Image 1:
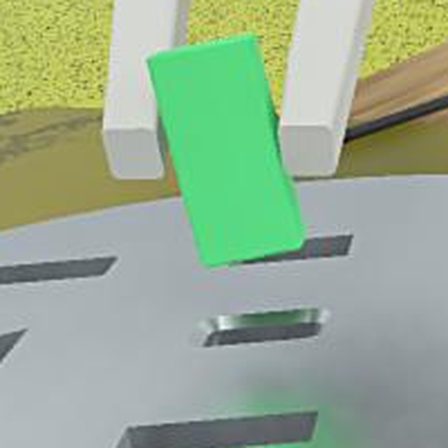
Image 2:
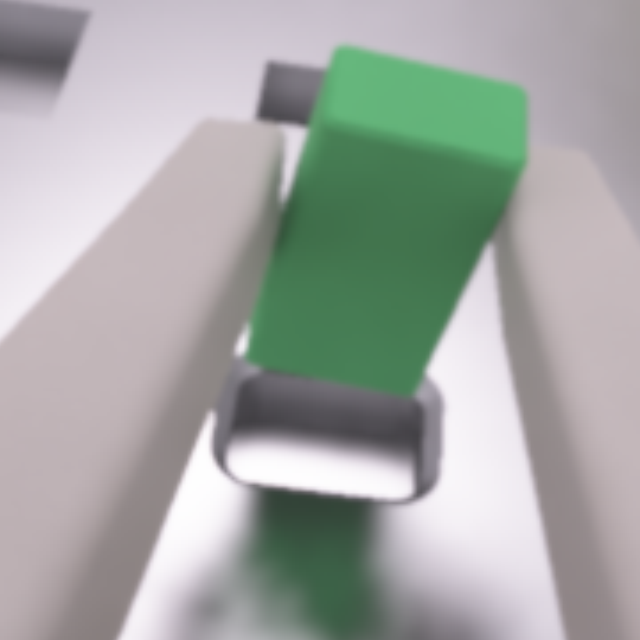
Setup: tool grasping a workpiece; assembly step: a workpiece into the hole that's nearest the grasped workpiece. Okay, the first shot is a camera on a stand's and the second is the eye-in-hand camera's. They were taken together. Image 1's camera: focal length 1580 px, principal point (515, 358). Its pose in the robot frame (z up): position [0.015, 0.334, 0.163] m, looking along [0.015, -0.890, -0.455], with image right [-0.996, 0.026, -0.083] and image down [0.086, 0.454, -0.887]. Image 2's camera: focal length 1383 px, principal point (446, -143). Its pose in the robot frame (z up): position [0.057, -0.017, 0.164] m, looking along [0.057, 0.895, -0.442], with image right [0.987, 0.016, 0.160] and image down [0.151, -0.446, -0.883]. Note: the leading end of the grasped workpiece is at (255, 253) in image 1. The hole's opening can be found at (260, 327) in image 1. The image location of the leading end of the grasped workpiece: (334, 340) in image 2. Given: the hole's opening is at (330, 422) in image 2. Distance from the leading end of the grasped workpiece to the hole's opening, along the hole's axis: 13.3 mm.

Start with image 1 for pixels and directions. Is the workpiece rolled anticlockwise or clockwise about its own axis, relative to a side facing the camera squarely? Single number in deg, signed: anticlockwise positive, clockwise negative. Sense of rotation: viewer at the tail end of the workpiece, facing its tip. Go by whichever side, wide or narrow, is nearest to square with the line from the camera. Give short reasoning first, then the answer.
Across its tip, its midline runs from (209, 262) to (302, 243)
Square to the camera, that would run from (208, 264) to (302, 241)
So it's rolled about 12° clockwise
So: -12
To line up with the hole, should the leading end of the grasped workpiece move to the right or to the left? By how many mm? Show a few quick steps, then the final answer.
Tip at (255, 253), hole at (260, 327)
Gap along the axis ≈ 13.3 mm
Pushed straight in, it lands at (266, 326)
Its miss has a component of 5.8 px to the right
Scale that way ≈ 5.84 px/mm
Offset = 5.8 / 5.84 = 1.0 mm
So: left, 1.0 mm
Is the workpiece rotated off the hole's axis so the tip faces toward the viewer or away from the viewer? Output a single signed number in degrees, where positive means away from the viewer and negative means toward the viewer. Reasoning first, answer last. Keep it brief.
If it were straight, the workpiece would be seen about 75° from end-on
It's seen about 80° from end-on
Its tail end leans 80 - 75 = 5° away from the viewer, so its tip points toward the viewer
So: -5
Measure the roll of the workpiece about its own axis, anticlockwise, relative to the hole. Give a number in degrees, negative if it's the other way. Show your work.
Across its tip, its midline runs from (209, 262) to (302, 243)
Matched to the hole, that would run from (209, 262) to (302, 243)
So it's rolled about 0°
So: 0
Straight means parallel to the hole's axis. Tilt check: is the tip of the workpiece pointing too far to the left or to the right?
right
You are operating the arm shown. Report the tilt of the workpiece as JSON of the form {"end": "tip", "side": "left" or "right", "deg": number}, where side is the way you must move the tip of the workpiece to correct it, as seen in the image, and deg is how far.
{"end": "tip", "side": "left", "deg": 6}
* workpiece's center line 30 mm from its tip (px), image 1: (210, 79)
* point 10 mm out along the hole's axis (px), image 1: (252, 272)
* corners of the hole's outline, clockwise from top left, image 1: (208, 320), (322, 310), (315, 333), (196, 344)
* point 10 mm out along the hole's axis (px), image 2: (341, 362)
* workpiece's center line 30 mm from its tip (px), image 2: (412, 146)
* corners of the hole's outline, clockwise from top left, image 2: (242, 358), (429, 382), (423, 490), (222, 464)
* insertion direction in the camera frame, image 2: [-0.16, 0.82, 0.54]
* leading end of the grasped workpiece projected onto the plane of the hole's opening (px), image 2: (320, 421)
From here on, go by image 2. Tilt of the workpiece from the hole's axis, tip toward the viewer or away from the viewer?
away
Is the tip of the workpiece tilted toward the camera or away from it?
away
